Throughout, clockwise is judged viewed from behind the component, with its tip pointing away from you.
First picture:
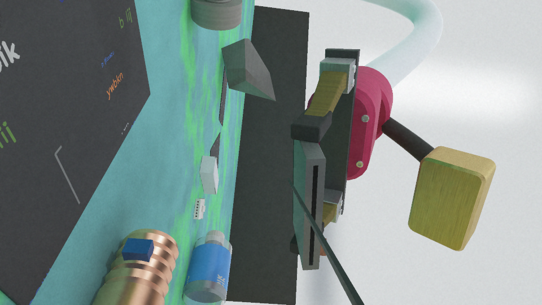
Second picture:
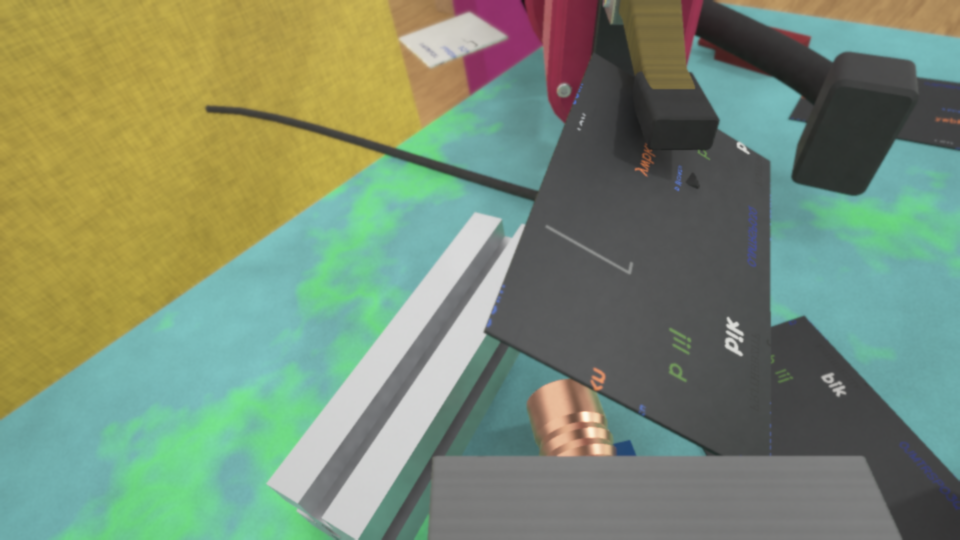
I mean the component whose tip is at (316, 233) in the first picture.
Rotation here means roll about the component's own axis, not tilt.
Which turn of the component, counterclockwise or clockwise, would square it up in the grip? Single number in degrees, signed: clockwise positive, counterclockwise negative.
26.6

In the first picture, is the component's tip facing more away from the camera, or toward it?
Away

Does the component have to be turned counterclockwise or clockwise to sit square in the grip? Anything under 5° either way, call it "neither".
Clockwise
